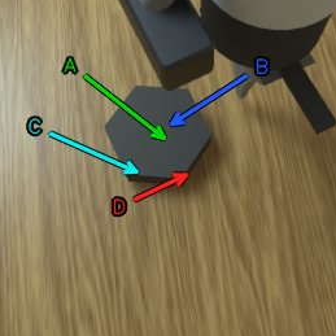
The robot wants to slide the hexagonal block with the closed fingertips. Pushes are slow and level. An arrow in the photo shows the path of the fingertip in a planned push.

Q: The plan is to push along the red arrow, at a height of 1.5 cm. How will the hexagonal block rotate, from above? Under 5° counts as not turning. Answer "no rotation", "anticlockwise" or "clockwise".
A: anticlockwise
